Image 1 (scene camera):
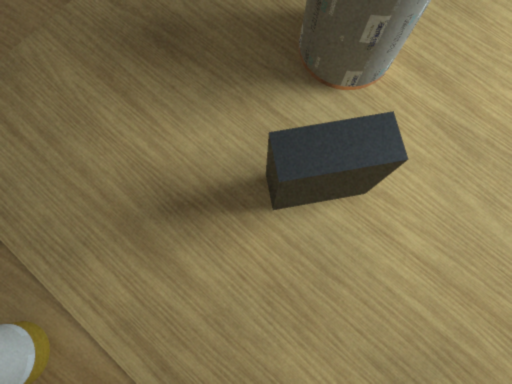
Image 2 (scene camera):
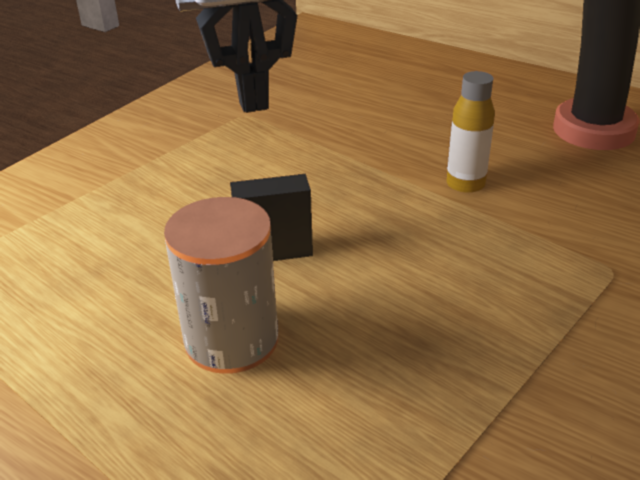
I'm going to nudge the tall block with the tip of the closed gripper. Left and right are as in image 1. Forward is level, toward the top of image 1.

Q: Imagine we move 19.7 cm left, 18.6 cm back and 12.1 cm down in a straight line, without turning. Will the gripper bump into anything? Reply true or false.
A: true
